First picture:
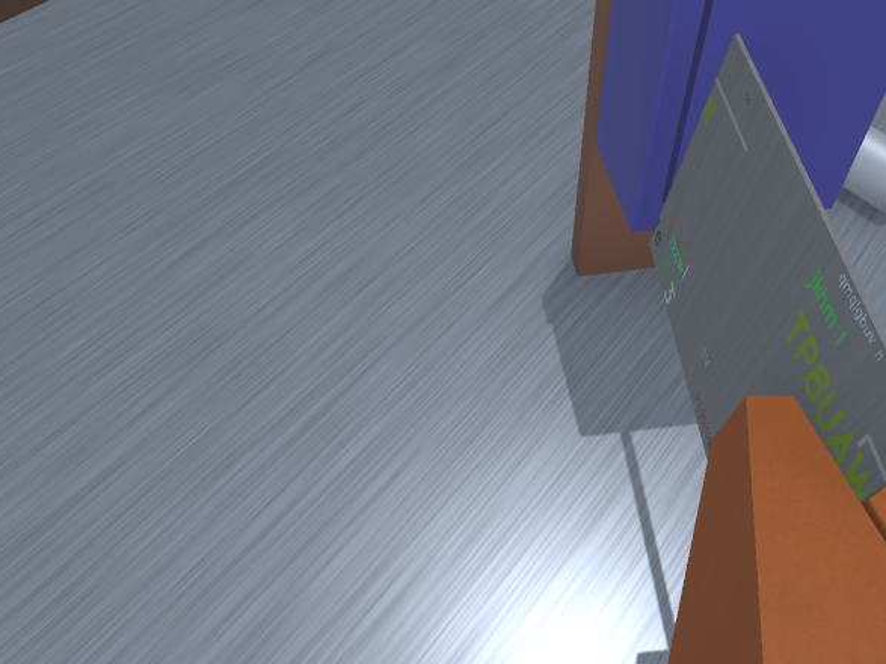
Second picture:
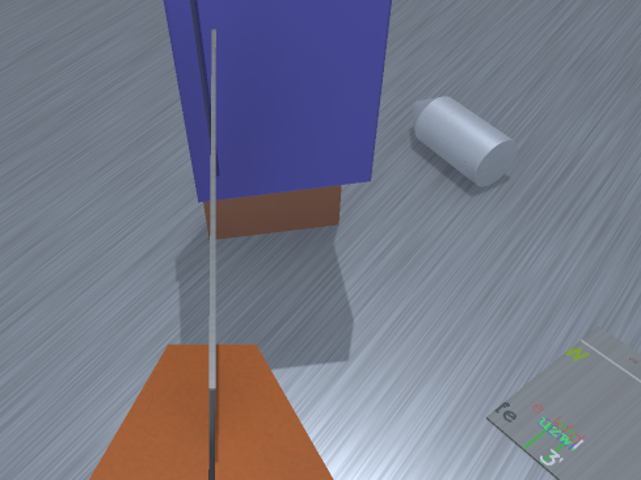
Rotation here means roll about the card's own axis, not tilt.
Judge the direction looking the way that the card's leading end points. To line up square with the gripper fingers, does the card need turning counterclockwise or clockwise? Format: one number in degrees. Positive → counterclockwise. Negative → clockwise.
0
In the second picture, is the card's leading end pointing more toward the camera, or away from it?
away
